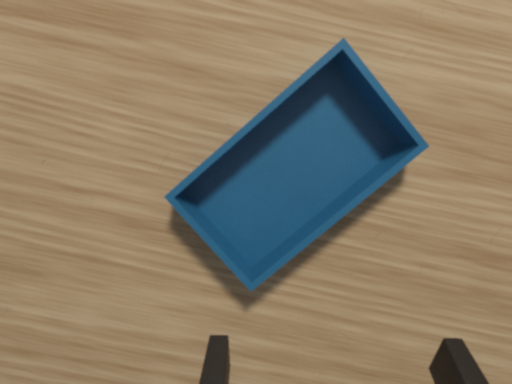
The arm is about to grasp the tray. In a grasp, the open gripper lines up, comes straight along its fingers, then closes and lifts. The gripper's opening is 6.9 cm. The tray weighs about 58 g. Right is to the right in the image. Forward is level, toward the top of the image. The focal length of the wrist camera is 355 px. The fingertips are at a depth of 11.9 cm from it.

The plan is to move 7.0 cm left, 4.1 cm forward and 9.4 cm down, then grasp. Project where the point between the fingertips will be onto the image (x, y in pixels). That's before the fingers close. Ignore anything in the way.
[181, 190]

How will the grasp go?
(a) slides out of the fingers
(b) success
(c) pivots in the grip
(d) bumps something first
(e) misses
b
